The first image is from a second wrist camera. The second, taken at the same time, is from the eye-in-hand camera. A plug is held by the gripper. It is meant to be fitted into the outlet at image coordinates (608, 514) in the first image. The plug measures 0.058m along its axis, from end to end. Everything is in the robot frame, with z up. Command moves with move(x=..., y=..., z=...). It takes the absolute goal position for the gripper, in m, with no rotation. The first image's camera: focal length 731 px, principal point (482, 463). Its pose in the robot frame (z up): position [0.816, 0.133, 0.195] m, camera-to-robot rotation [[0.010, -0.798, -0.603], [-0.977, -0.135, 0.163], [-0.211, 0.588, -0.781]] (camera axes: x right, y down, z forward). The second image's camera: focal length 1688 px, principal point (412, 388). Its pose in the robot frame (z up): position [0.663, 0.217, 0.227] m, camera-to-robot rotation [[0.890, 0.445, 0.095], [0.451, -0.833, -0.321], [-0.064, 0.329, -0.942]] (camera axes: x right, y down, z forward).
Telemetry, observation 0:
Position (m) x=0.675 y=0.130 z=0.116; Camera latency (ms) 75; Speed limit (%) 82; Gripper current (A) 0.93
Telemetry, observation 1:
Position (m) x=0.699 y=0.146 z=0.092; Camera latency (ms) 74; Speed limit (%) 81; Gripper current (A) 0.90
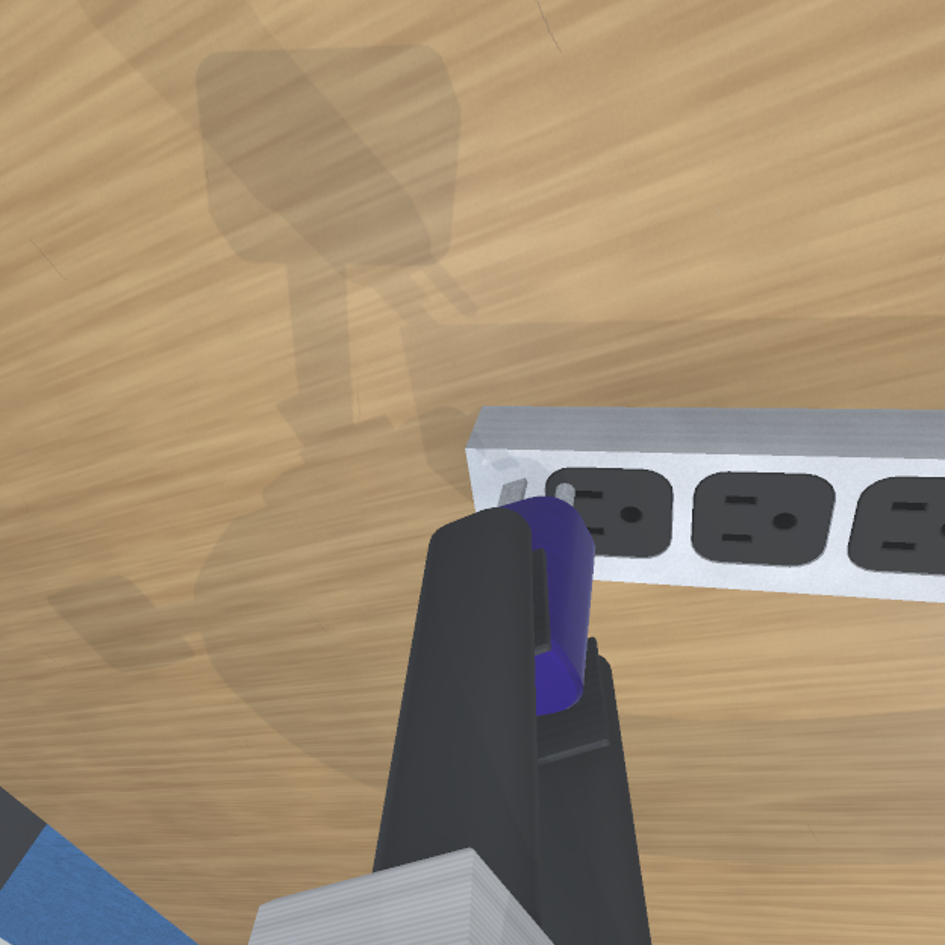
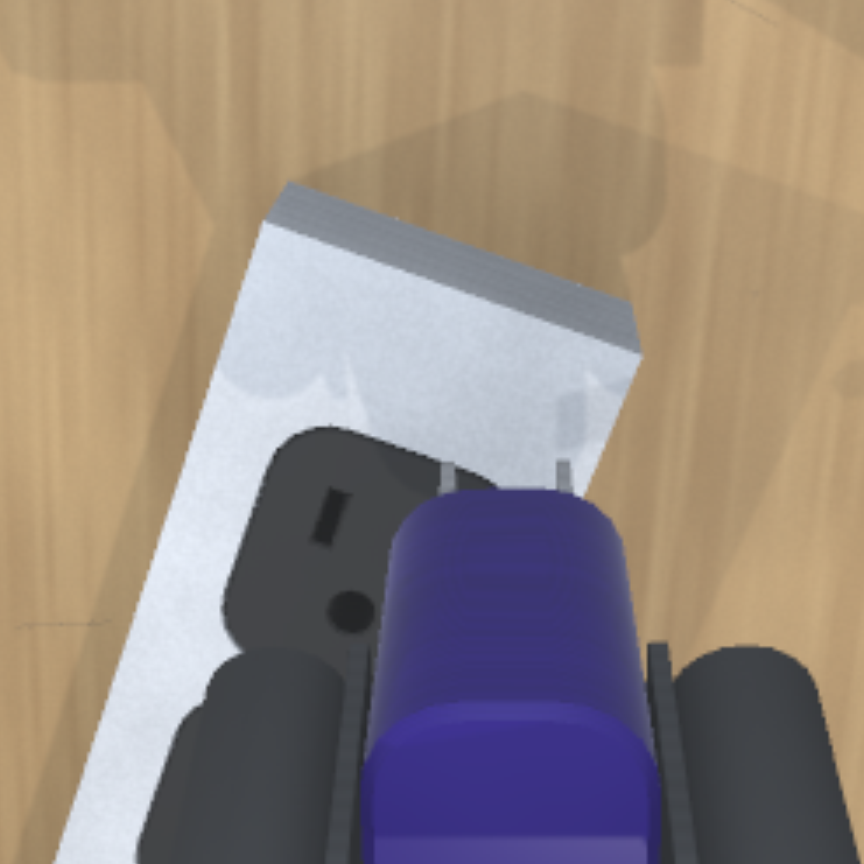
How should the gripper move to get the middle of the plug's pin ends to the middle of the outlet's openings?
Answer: move(x=0.689, y=0.129, z=0.084)

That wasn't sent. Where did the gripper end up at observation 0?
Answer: x=0.675 y=0.130 z=0.116

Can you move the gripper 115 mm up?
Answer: move(x=0.699, y=0.146, z=0.207)

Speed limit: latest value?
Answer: 81%
